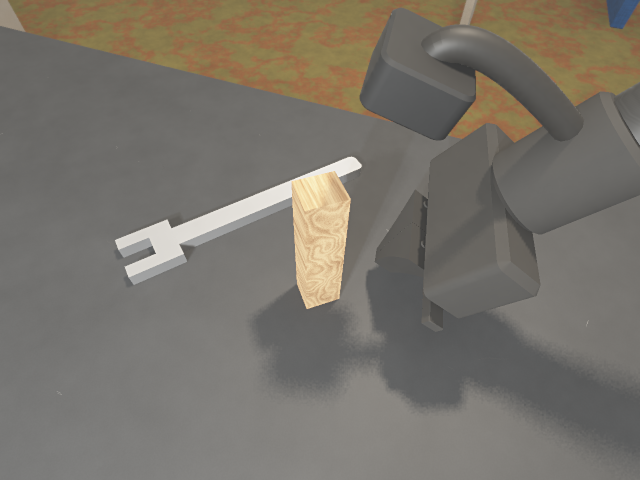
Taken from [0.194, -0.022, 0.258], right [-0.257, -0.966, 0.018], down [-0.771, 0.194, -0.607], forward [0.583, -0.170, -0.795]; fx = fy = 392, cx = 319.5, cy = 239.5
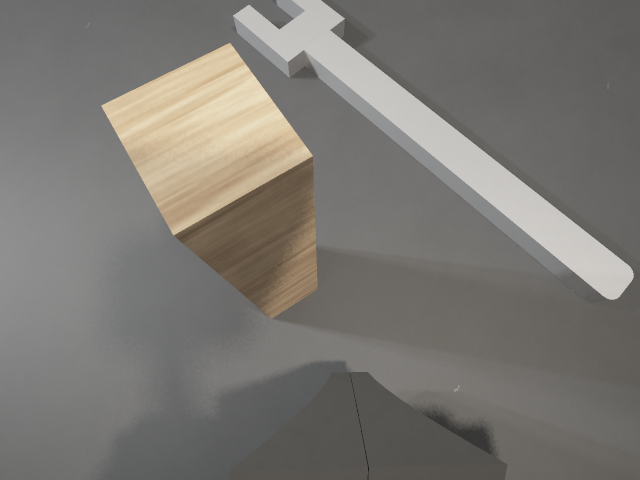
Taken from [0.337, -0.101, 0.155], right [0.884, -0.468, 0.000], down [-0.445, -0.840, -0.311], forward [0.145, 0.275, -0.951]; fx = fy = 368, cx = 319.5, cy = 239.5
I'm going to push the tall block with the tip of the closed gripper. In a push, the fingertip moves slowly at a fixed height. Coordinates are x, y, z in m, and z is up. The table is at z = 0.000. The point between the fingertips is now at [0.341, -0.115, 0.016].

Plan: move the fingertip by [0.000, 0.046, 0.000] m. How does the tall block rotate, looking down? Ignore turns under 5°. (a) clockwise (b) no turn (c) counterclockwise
c

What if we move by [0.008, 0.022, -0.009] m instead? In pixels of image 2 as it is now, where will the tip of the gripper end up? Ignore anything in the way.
[336, 325]
